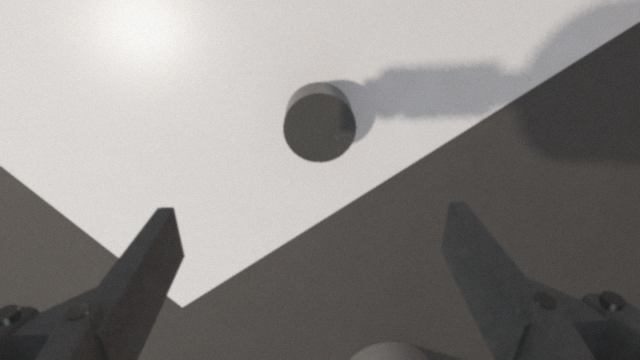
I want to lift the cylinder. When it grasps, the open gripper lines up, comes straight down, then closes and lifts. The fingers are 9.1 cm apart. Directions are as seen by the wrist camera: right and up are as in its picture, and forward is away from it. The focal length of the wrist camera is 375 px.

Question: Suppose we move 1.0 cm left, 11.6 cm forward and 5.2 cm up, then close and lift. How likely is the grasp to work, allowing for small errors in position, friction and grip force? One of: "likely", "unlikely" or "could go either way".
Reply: likely

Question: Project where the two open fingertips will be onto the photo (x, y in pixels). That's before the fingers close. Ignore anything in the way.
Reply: (230, 127) and (369, 125)

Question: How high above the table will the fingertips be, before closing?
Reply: 1.8 cm
